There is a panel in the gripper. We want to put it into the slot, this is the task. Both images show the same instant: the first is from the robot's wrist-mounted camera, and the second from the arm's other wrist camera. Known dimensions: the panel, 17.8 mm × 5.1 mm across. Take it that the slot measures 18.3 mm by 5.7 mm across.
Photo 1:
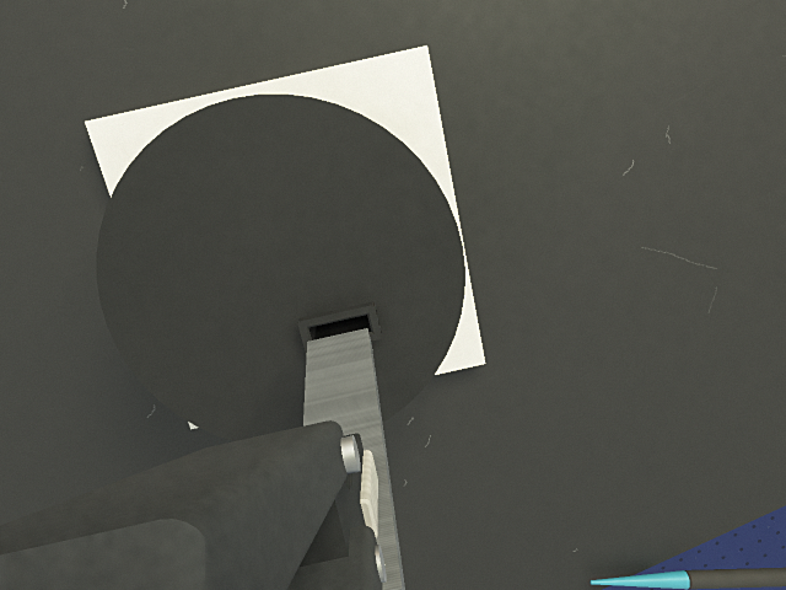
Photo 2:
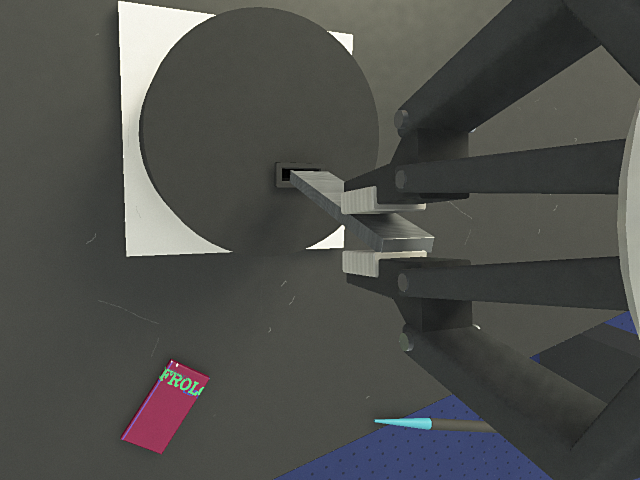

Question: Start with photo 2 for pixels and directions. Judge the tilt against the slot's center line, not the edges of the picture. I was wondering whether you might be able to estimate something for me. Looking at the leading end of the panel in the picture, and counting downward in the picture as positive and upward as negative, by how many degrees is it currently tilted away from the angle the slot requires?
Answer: -11°
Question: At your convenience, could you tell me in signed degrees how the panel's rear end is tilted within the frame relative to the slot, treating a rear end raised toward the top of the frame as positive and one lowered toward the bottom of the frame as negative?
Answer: -11°
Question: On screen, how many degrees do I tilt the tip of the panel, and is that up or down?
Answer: 11°, down
